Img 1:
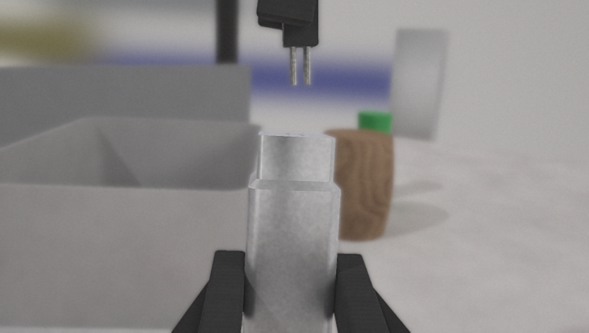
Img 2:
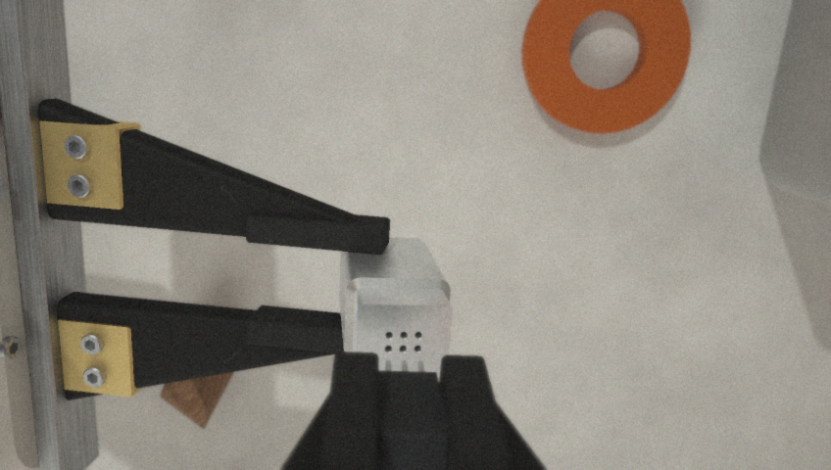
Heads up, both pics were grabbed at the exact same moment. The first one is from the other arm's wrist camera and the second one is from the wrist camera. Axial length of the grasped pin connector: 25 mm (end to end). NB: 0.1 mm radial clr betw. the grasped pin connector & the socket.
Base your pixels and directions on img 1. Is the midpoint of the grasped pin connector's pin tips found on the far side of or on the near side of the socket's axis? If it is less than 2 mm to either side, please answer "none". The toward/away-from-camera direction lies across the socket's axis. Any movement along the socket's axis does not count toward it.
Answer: none
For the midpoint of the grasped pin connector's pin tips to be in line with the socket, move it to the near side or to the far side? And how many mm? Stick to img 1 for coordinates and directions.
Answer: far side, 1.1 mm
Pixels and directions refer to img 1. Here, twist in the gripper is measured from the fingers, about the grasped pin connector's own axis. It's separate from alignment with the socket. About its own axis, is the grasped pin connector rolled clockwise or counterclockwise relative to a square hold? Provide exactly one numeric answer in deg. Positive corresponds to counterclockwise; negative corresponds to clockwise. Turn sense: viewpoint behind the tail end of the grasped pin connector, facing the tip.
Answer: 0
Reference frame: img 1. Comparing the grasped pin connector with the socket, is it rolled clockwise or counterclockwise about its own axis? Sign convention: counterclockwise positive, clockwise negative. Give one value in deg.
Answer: 0
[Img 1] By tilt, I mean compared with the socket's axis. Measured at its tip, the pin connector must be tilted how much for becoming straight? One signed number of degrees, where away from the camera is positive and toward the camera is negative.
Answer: -6°
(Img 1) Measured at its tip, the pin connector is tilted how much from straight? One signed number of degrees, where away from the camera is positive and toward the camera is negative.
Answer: +6°
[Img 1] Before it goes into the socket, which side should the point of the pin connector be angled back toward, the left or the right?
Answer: It should be angled back toward the left.
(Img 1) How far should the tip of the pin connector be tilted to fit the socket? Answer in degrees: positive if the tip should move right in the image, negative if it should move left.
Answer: -4°
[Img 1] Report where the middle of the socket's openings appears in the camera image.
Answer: (294, 134)
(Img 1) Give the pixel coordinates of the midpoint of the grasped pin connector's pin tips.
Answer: (300, 84)
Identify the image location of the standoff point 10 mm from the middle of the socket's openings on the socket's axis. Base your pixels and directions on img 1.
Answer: (297, 81)
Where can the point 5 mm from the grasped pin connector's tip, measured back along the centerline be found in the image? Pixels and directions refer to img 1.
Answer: (299, 57)
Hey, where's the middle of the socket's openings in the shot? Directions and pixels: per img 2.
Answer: (403, 342)
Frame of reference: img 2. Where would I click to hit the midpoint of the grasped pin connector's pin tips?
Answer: (403, 371)
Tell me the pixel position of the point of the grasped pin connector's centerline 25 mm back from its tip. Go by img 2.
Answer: (412, 457)
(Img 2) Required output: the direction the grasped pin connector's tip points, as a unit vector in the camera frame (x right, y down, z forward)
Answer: [-0.06, -0.20, 0.98]
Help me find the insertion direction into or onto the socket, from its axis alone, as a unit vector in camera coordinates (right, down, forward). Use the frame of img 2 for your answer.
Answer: [-0.15, -0.27, 0.95]
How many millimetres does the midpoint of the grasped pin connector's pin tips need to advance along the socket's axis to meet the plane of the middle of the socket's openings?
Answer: 9.4 mm
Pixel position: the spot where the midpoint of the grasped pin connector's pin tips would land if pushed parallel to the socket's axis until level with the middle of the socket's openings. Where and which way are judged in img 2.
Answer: (396, 345)
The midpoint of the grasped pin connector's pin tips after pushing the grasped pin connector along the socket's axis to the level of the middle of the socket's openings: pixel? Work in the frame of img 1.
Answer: (297, 134)
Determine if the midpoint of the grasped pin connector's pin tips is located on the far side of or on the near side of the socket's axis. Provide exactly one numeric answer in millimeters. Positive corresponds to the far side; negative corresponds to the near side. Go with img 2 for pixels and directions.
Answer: +0.1
